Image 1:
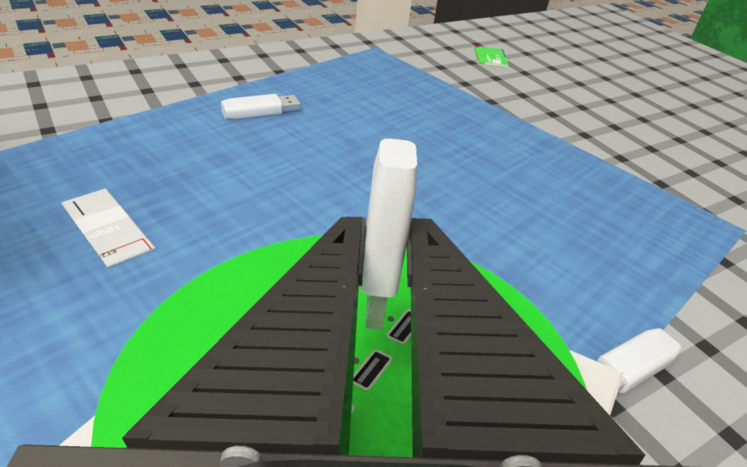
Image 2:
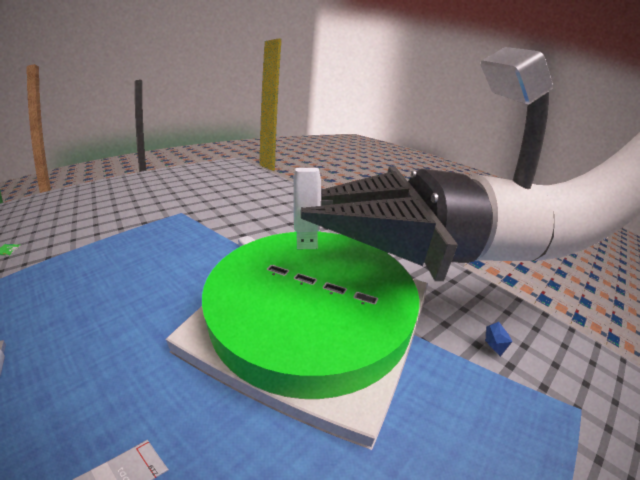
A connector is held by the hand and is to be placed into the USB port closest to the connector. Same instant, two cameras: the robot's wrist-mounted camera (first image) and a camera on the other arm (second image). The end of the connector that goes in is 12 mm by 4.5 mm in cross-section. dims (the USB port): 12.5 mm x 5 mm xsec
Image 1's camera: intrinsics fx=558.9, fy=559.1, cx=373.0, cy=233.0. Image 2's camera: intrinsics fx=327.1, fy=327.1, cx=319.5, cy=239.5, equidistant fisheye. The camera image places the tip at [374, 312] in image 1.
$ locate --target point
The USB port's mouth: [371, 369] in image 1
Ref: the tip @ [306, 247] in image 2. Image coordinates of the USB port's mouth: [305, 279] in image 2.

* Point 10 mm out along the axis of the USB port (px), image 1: [372, 345]
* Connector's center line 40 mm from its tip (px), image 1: [394, 179]
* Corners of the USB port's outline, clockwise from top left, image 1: [375, 351], [390, 358], [367, 388], [352, 380]
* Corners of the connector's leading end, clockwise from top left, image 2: [296, 245], [316, 245], [317, 249], [296, 249]
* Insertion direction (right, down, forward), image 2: [-0.04, 0.85, 0.52]
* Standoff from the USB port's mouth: 23 mm
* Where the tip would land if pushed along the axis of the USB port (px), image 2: [306, 278]
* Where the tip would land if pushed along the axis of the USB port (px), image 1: [372, 371]
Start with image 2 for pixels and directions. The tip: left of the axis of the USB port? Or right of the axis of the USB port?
Right
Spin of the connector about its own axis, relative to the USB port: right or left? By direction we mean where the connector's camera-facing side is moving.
Right
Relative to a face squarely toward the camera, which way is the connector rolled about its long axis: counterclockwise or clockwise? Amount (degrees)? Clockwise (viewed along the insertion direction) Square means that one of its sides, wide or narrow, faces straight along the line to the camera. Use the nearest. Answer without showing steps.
Counterclockwise, 3.0°
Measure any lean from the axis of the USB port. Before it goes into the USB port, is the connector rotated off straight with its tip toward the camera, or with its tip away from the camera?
It's rotated with its tip toward the camera.
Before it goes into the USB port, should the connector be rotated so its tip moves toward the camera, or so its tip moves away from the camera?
It should be rotated so its tip moves away from the camera.
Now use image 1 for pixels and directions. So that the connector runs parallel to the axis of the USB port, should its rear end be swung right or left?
Left
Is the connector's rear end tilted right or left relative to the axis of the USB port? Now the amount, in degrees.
Right, 4.7°
